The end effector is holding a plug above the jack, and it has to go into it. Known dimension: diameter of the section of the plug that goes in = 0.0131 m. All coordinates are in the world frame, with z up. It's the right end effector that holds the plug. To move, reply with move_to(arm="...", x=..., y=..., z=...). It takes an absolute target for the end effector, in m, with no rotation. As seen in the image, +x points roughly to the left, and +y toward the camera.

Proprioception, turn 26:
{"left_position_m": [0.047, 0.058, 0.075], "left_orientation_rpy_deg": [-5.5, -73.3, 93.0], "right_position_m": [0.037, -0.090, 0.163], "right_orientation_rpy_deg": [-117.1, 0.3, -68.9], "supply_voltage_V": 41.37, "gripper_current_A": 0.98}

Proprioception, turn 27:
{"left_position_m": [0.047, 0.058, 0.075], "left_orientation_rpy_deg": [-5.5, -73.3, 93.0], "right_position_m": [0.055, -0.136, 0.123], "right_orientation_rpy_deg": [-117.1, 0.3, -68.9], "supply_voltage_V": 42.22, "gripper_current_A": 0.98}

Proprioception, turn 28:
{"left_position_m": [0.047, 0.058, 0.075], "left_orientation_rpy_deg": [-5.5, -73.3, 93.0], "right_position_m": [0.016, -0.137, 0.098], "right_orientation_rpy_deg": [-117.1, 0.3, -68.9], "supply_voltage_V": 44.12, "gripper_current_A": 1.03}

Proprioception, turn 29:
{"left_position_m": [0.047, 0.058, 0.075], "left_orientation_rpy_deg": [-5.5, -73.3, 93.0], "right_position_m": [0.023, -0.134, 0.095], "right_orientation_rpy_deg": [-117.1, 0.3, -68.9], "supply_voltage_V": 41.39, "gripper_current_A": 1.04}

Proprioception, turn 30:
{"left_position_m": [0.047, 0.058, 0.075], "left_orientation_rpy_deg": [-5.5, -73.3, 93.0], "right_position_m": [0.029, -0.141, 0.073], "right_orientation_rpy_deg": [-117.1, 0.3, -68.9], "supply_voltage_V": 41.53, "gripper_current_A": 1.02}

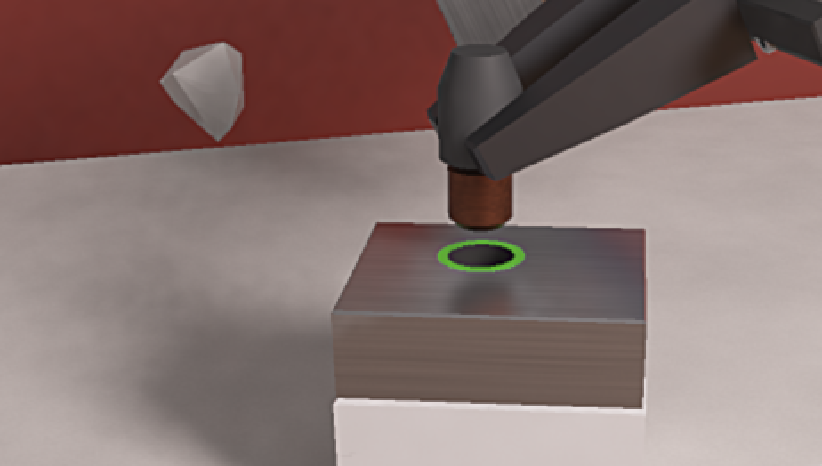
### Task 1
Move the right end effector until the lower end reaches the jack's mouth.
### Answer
move_to(arm="right", x=0.029, y=-0.141, z=0.066)
